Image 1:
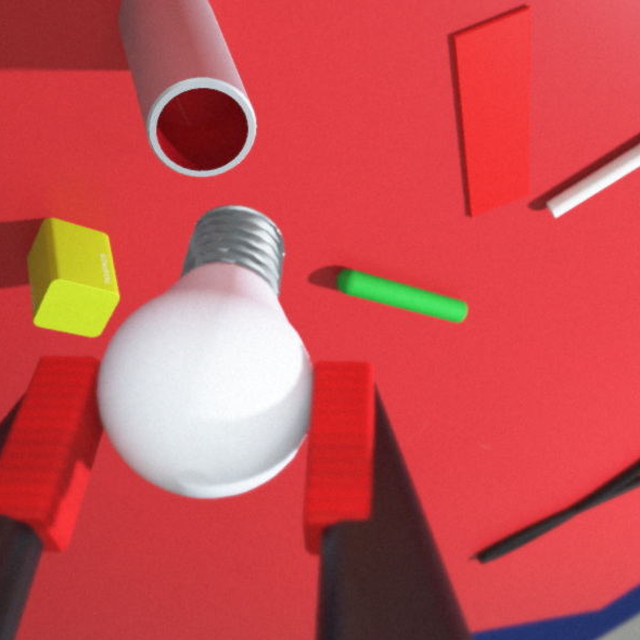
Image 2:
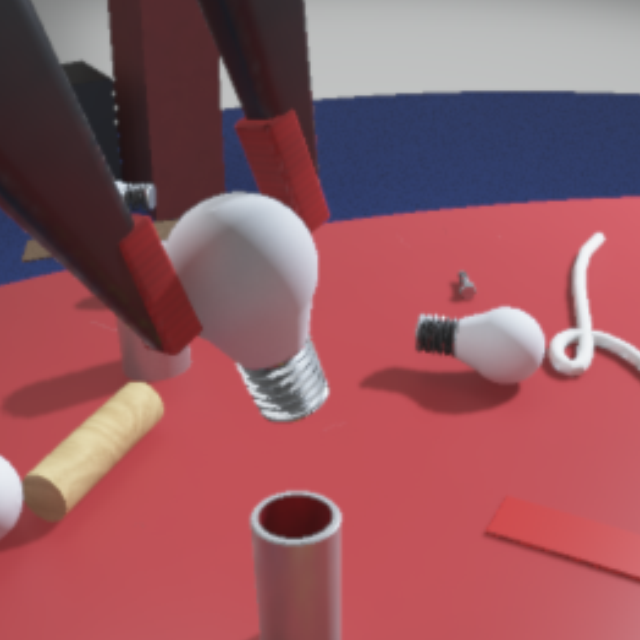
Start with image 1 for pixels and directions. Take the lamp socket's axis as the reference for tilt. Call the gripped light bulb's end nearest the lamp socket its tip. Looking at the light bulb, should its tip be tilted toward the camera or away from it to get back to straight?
toward
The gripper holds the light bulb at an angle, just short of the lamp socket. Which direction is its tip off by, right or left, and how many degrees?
Right, 18 degrees
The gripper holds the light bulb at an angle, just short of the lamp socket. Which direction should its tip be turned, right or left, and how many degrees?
Left, 18 degrees
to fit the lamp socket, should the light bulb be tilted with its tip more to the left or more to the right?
left
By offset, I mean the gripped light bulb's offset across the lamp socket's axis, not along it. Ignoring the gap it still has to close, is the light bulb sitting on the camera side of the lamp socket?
No
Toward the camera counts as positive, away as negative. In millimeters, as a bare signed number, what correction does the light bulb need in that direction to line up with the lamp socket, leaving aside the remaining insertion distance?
0.8
